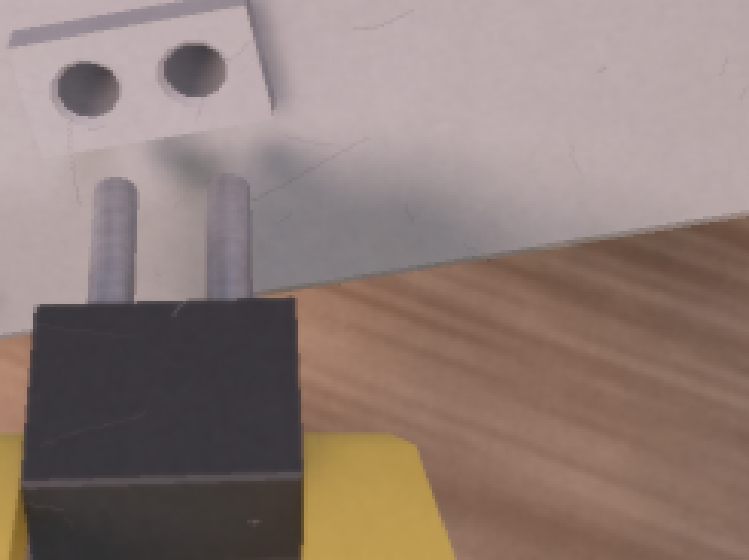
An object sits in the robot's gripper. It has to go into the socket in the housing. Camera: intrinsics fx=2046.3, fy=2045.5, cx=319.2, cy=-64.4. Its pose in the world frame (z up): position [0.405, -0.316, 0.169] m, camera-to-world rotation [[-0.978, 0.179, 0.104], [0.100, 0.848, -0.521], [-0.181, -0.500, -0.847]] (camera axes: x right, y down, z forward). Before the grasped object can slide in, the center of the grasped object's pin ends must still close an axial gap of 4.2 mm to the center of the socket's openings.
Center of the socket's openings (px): [141, 83]
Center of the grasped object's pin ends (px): [171, 190]
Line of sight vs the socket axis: 31°
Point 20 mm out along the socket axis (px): [112, 243]
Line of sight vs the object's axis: 47°
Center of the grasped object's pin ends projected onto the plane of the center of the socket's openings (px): [176, 158]
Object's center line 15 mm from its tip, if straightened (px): [153, 317]
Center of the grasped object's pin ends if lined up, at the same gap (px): [136, 113]

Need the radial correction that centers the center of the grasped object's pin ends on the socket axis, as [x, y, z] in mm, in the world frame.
[1.0, -3.6, 5.6]

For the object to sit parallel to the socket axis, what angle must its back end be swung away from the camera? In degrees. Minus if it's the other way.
-13

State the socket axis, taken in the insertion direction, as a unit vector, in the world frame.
[0.00, -0.84, -0.54]

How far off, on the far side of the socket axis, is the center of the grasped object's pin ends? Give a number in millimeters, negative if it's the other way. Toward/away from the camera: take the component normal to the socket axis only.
6

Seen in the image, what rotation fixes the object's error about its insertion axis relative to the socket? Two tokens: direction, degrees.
anticlockwise 12

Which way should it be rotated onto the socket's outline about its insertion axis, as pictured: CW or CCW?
CCW

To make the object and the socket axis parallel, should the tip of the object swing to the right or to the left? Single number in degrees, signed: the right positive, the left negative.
5

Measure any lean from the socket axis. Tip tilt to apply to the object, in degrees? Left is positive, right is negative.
-5°

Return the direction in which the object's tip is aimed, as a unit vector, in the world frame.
[0.01, -0.94, -0.33]

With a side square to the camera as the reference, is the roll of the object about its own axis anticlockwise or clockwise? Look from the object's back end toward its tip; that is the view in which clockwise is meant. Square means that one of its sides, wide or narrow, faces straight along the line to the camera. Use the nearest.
Anticlockwise
